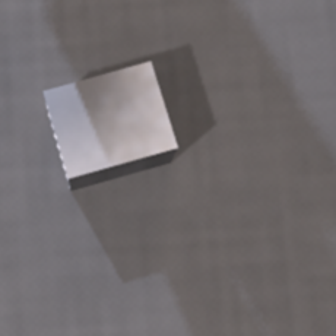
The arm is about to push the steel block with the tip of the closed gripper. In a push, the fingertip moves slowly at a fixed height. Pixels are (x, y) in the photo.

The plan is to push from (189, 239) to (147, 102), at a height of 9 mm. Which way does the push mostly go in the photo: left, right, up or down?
up

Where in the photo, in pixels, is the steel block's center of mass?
(109, 128)

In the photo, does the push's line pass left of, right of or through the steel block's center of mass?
Right of it

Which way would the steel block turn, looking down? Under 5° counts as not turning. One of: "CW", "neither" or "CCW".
CCW
